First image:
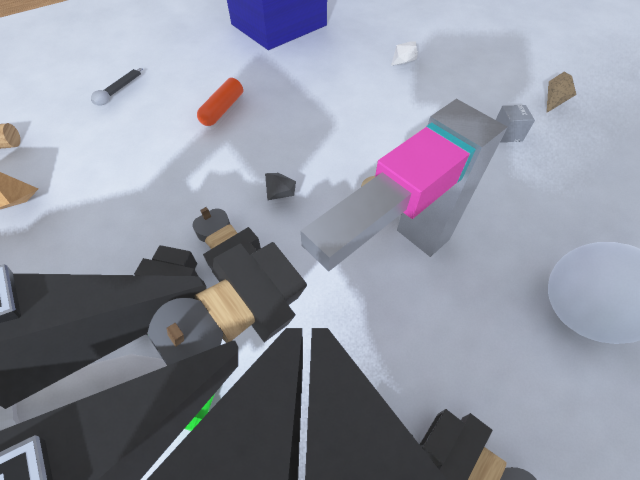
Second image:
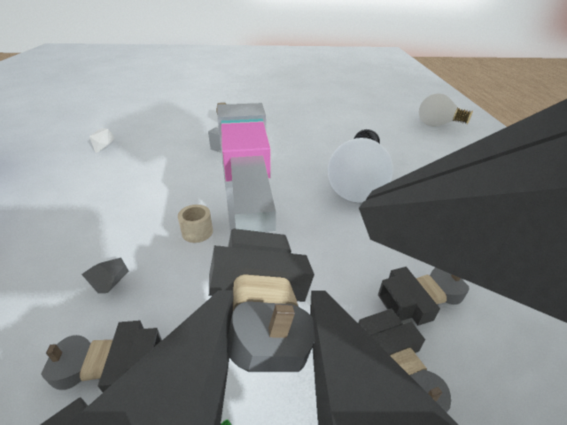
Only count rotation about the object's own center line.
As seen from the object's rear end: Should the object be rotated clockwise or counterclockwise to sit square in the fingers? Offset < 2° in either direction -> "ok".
counterclockwise
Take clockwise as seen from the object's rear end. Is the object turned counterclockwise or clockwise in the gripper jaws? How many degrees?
clockwise, 14°
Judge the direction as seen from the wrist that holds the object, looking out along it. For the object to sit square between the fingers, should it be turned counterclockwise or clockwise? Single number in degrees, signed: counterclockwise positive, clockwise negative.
+14
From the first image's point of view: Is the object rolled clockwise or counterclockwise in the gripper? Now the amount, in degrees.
clockwise, 14°
